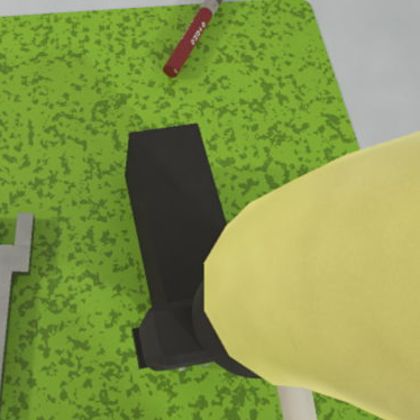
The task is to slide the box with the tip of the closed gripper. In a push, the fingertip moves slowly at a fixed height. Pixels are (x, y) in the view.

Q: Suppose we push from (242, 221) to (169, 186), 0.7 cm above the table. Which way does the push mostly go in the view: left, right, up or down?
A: left

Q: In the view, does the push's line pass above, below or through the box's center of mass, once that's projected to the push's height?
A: Above it

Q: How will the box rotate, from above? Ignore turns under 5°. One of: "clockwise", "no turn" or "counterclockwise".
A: counterclockwise
